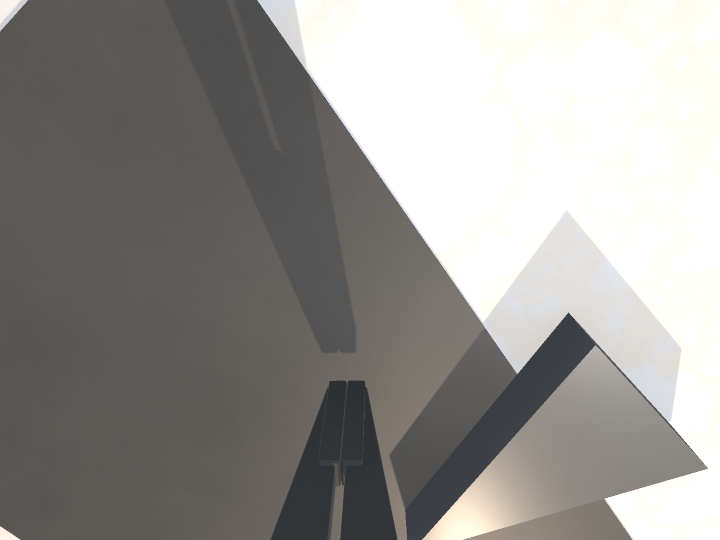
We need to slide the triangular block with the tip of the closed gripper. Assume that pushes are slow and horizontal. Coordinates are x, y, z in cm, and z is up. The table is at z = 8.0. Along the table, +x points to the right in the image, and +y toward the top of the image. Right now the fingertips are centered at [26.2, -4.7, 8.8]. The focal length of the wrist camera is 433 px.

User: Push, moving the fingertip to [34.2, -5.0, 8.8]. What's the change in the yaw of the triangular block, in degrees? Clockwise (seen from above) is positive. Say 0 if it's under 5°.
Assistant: 39

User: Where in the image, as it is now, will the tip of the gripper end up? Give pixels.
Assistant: [612, 403]

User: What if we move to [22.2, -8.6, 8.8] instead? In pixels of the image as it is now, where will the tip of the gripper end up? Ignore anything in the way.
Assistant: [233, 478]

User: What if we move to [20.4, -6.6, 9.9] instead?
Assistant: [155, 461]

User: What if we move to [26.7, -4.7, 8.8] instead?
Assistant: [366, 391]
